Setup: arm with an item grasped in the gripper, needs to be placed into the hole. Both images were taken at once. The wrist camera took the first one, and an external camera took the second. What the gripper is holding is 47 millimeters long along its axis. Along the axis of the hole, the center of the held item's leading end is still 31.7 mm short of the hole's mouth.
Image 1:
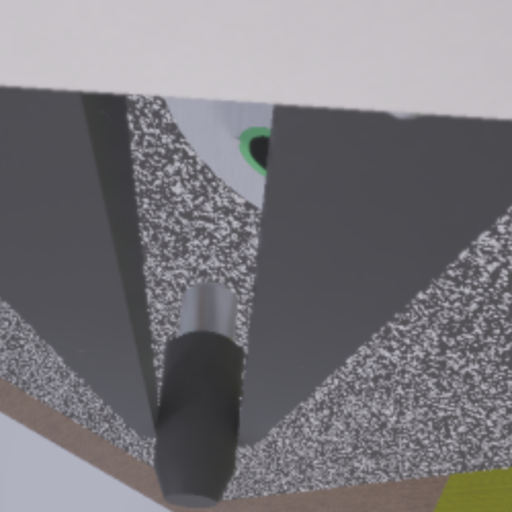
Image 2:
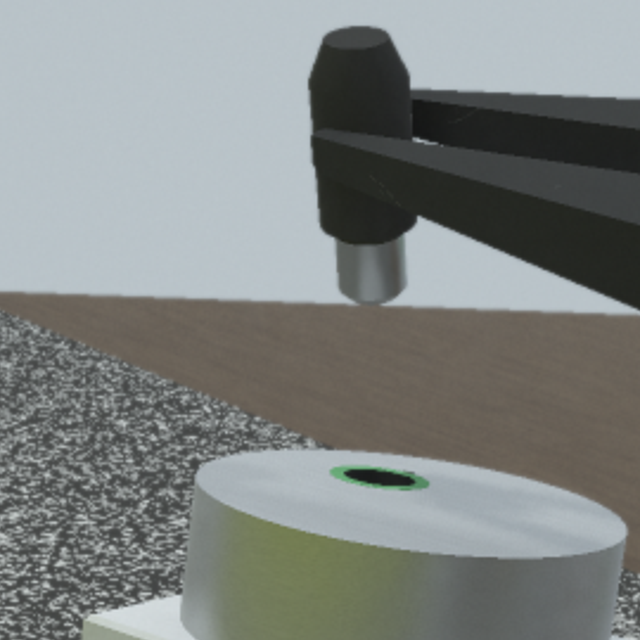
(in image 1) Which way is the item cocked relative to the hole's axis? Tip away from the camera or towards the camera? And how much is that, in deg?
away, 7°
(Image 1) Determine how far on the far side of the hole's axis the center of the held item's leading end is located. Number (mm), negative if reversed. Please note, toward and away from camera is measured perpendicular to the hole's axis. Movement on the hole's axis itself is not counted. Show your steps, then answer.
Image 1: tip at x=211, y=291, hole at x=275, y=157
Image 2: tip at x=373, y=294, hole at x=379, y=477
Let g be the gap along the axis, d the offset away from image 1's camera, and s the offset to the right in image 1
s ≈ 1.8 mm
In image 1 it looks 29.8 mm out along the axis: 0.85 g + 0.53 d = 29.8
In image 2 it looks -5.2 mm across the axis (right is positive): -0.72 d - 0.7 s = -5.2
Solving: g = 31.6 mm, d = 5.5 mm
Final answer: 5.5
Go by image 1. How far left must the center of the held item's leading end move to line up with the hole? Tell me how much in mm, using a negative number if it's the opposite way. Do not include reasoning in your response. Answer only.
1.8
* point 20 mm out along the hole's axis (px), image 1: x=233, y=232
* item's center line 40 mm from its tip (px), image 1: x=193, y=468
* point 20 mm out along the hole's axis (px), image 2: x=394, y=366
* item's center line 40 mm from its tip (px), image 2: x=358, y=77
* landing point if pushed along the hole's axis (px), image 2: x=351, y=471
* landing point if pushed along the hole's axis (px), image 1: x=275, y=173
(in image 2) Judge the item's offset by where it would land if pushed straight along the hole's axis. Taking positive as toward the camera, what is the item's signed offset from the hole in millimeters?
-2.6 mm
